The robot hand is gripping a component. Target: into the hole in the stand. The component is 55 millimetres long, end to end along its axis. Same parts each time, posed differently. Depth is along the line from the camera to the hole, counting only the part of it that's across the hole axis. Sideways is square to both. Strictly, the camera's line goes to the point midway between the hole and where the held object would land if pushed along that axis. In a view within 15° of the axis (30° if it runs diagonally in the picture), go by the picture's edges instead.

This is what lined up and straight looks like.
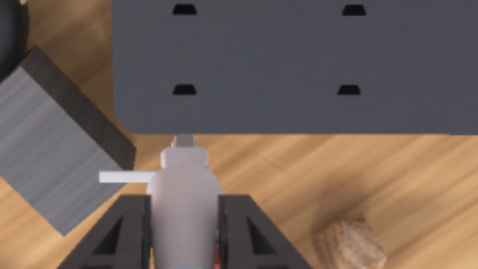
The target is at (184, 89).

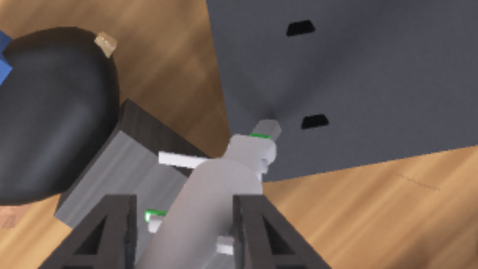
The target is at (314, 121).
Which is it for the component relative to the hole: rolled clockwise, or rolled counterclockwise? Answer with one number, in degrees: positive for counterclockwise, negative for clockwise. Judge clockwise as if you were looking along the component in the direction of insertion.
-11
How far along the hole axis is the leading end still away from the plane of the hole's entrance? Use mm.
0.7 mm

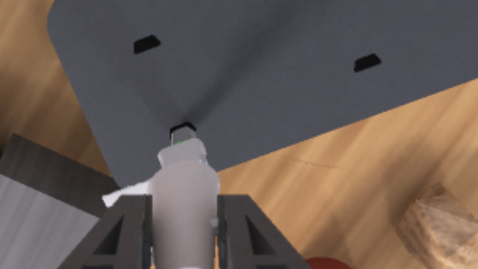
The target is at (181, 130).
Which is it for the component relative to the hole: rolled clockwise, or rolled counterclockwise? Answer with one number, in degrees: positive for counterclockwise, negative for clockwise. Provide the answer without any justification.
0
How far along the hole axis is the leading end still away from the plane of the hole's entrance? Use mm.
0.2 mm

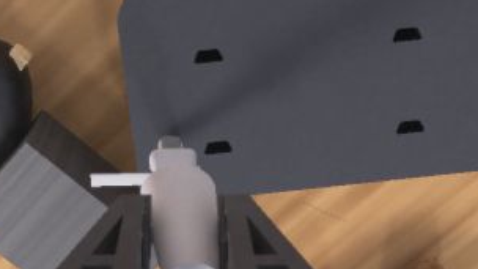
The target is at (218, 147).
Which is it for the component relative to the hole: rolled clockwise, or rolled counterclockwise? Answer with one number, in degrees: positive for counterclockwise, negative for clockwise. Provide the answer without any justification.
-7
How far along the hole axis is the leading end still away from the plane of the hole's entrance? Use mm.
0.4 mm

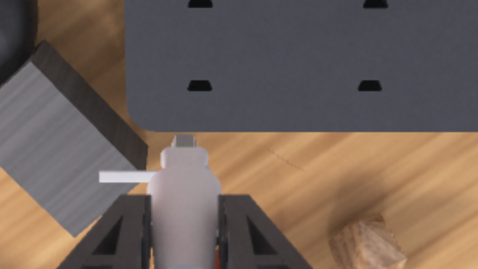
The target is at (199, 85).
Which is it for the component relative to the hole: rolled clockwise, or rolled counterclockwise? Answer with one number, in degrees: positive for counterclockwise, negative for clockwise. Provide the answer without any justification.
0
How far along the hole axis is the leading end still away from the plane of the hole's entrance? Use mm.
24.0 mm

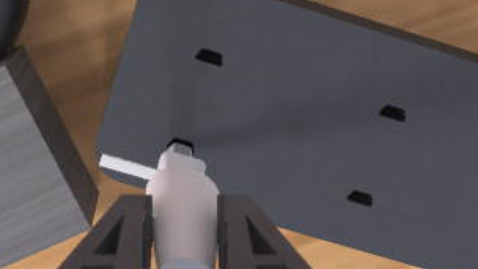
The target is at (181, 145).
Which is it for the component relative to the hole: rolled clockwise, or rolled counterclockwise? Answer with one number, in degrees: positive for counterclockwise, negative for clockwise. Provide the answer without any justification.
0
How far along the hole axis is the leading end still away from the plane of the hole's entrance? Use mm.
1.0 mm

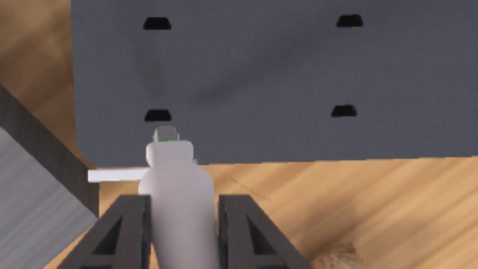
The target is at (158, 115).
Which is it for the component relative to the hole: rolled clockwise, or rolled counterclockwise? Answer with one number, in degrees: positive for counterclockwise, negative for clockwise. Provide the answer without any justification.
1
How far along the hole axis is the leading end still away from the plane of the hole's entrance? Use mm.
4.5 mm

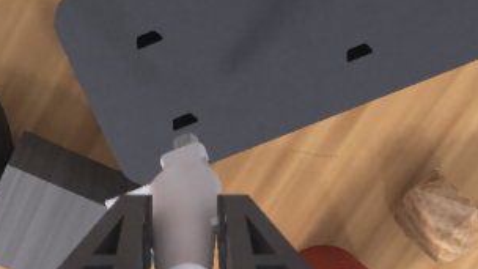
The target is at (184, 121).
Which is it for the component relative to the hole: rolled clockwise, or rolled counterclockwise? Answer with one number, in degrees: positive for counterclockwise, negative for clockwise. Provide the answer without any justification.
0
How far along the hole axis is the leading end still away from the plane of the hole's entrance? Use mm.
8.5 mm
